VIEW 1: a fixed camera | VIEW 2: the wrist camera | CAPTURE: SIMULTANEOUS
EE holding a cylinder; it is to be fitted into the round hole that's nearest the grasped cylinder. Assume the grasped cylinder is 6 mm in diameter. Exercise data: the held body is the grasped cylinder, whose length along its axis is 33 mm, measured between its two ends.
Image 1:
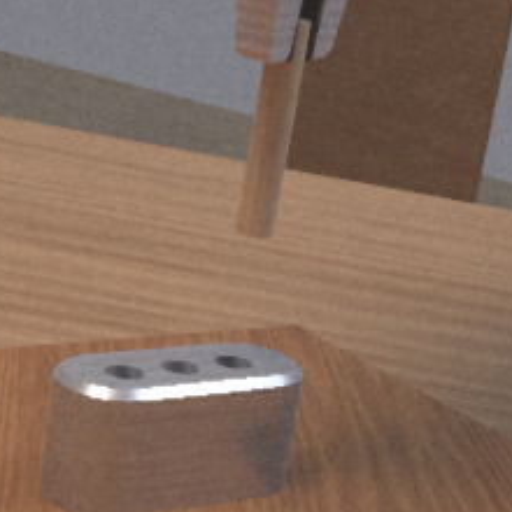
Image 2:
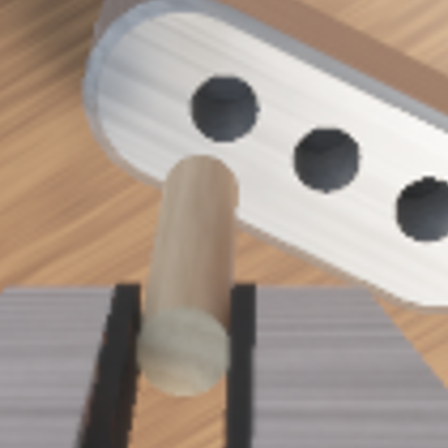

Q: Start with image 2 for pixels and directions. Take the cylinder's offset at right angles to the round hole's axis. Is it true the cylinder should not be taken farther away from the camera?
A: Yes
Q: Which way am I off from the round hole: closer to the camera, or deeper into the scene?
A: Deeper into the scene.
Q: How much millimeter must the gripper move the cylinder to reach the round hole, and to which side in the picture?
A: 2.2 mm to the right
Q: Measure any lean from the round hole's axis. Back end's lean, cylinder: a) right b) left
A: b
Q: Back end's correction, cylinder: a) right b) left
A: a
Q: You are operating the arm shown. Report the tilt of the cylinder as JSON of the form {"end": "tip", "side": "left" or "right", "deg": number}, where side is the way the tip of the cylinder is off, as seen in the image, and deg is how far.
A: {"end": "tip", "side": "right", "deg": 2.0}
